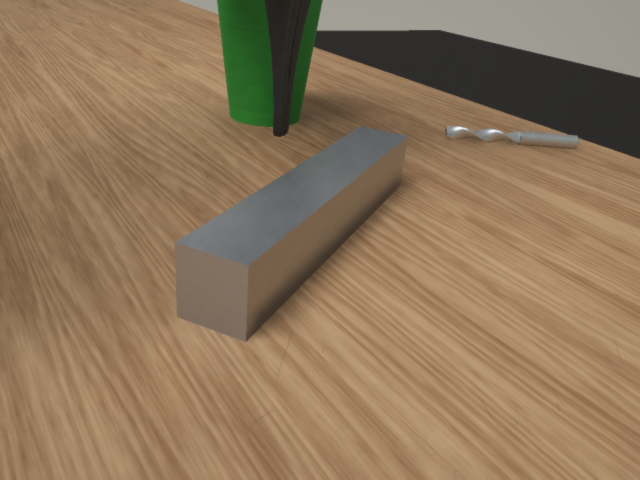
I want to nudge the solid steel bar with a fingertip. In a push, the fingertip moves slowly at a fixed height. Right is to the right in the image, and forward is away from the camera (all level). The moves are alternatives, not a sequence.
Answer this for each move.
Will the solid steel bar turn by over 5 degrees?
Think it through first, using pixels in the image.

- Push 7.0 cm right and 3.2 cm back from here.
Center of mass: [318, 206]
Path: [280, 134] to [401, 161]
Looking along the push, its line passes 7.3 cm left of the center of mass.
Pushing on the left turns it clockwise.
Answer: Yes

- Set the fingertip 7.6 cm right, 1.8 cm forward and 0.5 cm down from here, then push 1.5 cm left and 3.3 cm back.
Center of mass: [318, 206]
Path: [400, 143] to [381, 158]
Looking along the push, its line passes 0.2 cm left of the center of mass.
That leaves almost no lever to turn it.
Answer: No

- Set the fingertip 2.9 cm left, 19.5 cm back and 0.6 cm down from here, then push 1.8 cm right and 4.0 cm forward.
Center of mass: [318, 206]
Path: [149, 330] to [226, 271]
Looking along the push, its line passes 0.4 cm left of the center of mass.
That leaves almost no lever to turn it.
Answer: No

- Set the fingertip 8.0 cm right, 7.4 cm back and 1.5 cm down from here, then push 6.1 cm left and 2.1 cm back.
Center of mass: [318, 206]
Path: [427, 219] to [307, 228]
Looking along the push, its line passes 0.3 cm left of the center of mass.
That leaves almost no lever to turn it.
Answer: No

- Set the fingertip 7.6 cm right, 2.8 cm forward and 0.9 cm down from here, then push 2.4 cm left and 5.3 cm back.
Center of mass: [318, 206]
Path: [397, 144] to [367, 170]
Looking along the push, its line passes 0.1 cm right of the center of mass.
That leaves almost no lever to turn it.
Answer: No

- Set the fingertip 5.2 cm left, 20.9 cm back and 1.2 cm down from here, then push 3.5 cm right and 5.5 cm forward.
Center of mass: [318, 206]
Path: [62, 369] to [210, 281]
The line of the push goes through the center of mass.
That leaves almost no lever to turn it.
Answer: No
